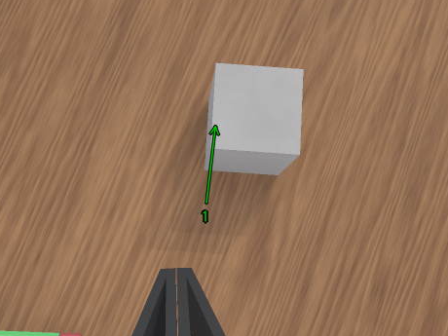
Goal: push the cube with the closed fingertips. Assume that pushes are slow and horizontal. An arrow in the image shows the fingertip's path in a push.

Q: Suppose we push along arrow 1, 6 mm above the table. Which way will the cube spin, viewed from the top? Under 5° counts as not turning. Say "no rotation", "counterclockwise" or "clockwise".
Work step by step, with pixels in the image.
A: The push goes from [206, 203] to [215, 126].
In the image, it goes mostly up.
The center of mass is at [249, 123]. Projected to the push's height, it's at [244, 133].
The push's line passes left of the center of mass.
Pushing up, left of the center of mass, turns it clockwise.
Answer: clockwise
